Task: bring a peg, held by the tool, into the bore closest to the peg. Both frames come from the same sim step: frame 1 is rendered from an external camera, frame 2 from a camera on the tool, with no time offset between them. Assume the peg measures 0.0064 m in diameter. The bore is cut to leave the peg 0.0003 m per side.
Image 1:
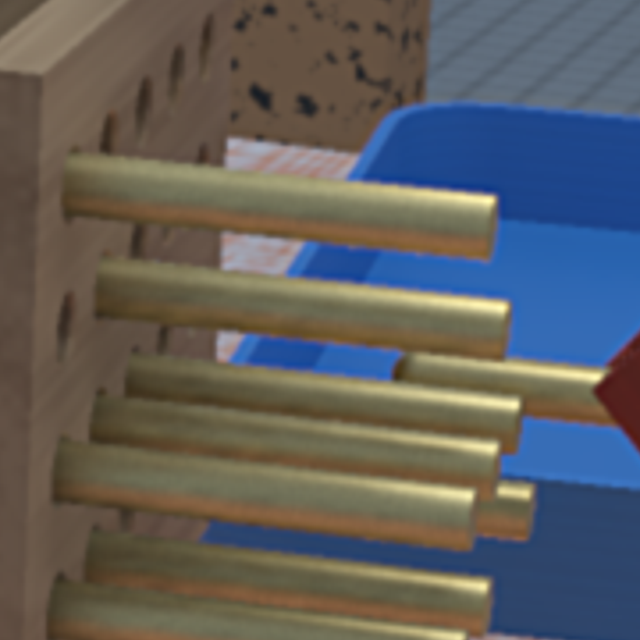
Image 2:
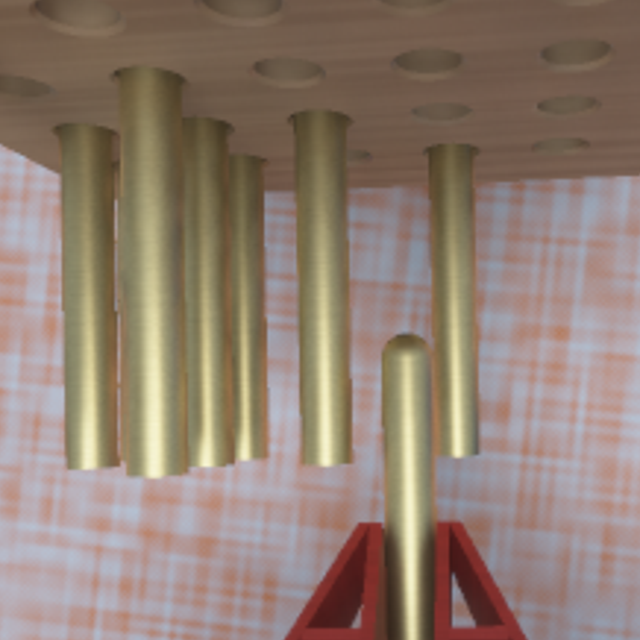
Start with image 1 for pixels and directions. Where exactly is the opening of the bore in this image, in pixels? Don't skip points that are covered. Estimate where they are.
[165, 341]
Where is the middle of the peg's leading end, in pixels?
[392, 373]
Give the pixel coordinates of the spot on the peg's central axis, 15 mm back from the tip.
[526, 388]
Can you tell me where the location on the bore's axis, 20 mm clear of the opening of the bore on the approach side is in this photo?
[339, 360]
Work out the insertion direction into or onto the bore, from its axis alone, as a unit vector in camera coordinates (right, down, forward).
[-0.98, -0.10, 0.19]
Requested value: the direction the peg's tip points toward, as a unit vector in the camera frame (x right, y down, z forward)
[-0.98, -0.10, 0.19]
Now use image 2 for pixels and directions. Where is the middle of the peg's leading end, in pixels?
[406, 333]
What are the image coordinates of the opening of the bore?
[441, 115]
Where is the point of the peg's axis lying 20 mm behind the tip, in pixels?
[410, 496]
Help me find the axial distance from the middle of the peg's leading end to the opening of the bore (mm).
27
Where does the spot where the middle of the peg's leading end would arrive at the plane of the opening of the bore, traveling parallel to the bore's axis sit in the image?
[402, 114]
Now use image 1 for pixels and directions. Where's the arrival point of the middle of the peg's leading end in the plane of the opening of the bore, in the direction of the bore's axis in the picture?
[155, 346]
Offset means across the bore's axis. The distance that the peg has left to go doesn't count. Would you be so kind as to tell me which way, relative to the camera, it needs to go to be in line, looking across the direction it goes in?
Away from the camera
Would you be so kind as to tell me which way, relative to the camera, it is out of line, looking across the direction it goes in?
Toward the camera
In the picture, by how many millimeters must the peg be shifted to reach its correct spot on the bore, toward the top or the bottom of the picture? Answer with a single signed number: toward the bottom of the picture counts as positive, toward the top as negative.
-1 mm
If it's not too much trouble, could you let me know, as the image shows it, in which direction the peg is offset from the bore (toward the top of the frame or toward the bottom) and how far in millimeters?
Toward the bottom of the frame, 1 mm
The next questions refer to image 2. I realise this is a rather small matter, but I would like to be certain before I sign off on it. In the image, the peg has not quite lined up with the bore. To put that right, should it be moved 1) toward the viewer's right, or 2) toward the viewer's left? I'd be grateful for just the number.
1
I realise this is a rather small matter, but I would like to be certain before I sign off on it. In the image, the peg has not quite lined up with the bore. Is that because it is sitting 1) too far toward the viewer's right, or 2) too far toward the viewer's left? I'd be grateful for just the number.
2
